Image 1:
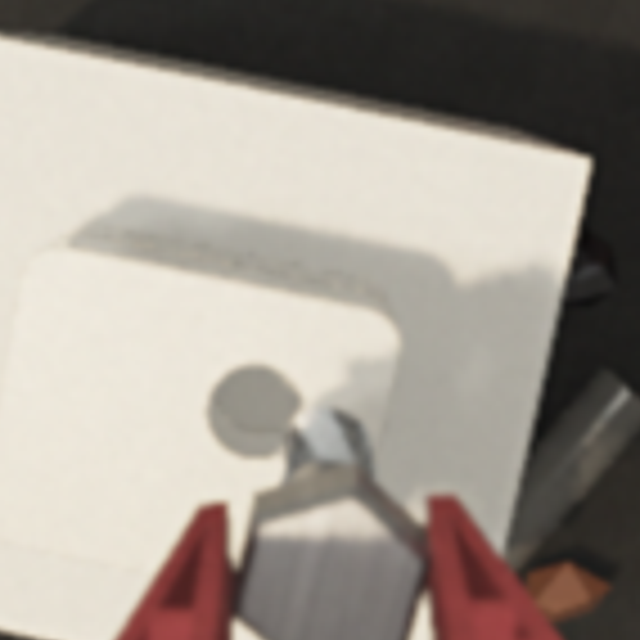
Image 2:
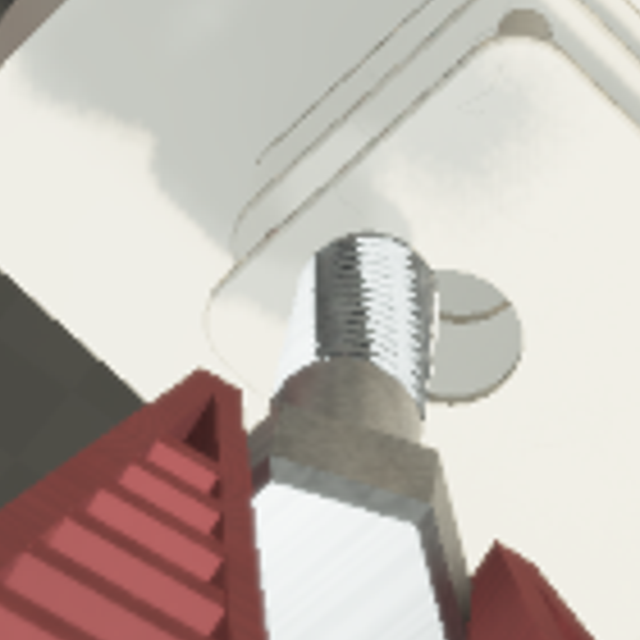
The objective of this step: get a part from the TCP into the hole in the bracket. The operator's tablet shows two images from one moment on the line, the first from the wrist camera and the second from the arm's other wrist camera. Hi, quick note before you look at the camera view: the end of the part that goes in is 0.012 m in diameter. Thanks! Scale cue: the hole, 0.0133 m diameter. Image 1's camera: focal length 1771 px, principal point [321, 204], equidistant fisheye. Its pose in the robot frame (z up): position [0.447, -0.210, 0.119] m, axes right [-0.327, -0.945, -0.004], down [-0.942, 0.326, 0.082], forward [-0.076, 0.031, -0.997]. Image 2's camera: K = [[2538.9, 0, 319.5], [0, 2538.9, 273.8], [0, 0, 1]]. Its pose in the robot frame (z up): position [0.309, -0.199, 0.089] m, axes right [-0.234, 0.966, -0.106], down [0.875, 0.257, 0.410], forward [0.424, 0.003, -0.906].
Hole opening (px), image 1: [255, 412]
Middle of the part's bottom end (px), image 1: [326, 450]
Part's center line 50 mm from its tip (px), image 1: [330, 577]
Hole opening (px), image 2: [447, 338]
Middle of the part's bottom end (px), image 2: [369, 294]
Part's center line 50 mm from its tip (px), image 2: [313, 586]
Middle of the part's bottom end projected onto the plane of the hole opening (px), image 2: [378, 253]
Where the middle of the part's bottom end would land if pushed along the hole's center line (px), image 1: [326, 436]

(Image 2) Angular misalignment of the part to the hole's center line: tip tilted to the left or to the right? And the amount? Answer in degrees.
Left, 0.5°

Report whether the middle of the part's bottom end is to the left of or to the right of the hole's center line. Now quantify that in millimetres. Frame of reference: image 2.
Left, 7.3 mm

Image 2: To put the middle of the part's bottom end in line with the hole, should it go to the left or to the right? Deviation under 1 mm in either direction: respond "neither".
Right

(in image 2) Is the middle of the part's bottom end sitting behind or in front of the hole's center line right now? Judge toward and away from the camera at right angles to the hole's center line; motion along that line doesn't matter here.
In front

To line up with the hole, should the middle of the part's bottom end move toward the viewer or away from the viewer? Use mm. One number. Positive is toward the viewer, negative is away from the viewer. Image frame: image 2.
-6.9

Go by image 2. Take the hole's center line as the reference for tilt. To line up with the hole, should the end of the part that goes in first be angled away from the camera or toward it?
toward

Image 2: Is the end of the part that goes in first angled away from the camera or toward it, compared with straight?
away
